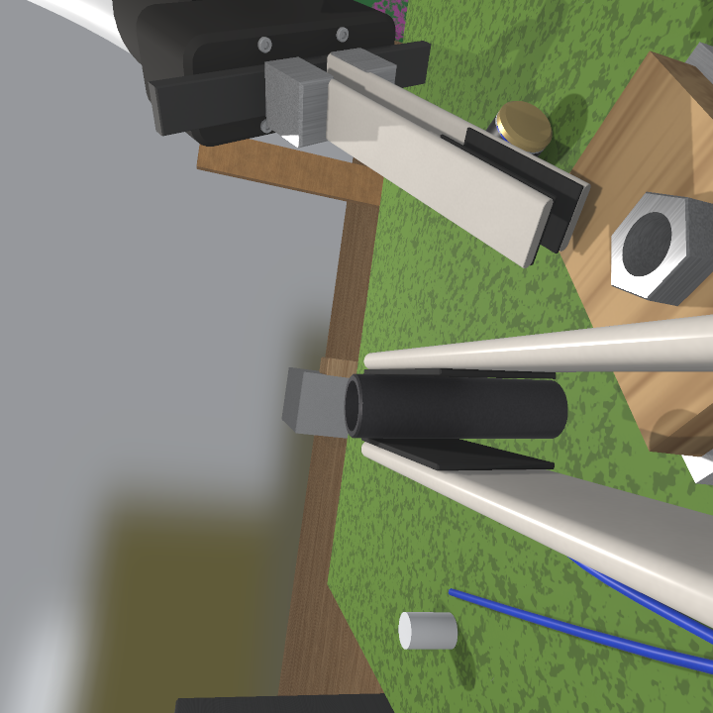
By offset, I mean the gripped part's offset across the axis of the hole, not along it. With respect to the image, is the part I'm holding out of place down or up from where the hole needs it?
down
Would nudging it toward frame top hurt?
No
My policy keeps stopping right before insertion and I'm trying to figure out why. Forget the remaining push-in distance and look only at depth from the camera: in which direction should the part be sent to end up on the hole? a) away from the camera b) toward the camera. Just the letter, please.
b
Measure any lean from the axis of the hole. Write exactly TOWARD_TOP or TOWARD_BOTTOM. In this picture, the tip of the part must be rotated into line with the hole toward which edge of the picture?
TOWARD_BOTTOM
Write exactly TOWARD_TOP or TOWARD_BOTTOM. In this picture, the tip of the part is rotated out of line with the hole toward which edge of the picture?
TOWARD_TOP
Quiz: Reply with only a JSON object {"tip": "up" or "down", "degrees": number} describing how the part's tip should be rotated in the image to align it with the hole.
{"tip": "down", "degrees": 5}
